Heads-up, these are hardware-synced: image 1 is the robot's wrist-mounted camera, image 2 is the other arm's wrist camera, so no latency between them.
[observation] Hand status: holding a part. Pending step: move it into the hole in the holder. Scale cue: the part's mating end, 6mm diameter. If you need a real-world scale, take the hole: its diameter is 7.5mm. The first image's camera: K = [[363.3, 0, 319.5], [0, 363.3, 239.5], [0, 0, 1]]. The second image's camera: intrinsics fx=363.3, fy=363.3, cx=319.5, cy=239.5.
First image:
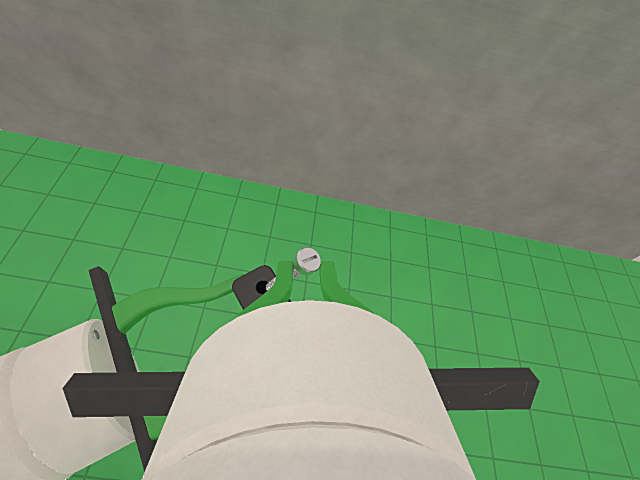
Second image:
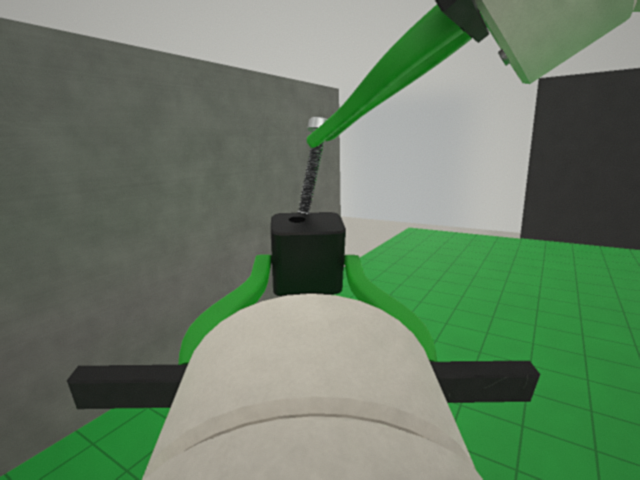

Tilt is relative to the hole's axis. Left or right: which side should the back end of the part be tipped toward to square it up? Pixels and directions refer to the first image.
Left
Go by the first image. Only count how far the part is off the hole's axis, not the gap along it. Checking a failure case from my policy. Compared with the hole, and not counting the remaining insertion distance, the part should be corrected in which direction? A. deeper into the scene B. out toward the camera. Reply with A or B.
A
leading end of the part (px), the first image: (271, 287)
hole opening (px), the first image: (262, 287)
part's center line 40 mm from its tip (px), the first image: (308, 260)
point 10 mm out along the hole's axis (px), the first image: (260, 280)
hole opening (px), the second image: (297, 219)
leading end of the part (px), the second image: (303, 213)
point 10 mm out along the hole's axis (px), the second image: (296, 197)
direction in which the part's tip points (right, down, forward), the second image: [-0.20, 0.98, 0.01]
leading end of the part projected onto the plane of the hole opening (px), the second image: (303, 216)
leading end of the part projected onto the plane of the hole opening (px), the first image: (271, 288)
